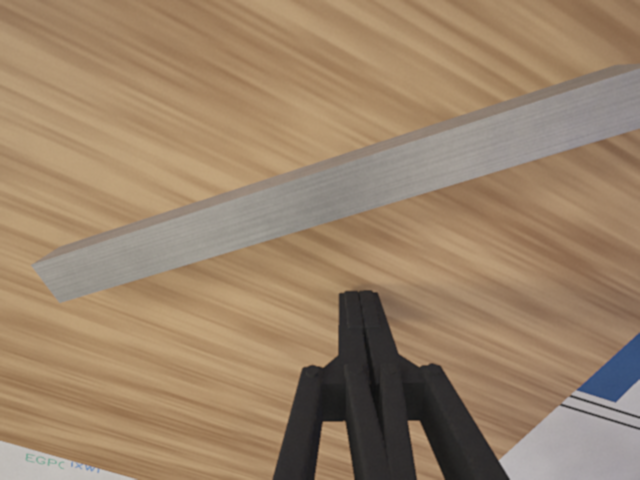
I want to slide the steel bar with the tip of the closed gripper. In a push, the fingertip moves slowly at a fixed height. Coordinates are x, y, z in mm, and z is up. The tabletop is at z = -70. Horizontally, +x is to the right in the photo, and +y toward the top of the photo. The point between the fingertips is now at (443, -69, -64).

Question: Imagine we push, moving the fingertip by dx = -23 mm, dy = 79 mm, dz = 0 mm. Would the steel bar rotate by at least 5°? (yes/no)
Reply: yes

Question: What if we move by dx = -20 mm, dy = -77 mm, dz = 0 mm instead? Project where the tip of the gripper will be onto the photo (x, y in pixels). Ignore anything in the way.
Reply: (317, 418)

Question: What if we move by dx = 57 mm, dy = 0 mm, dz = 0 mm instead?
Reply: (474, 309)

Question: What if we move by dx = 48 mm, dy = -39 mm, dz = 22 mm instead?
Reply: (457, 402)
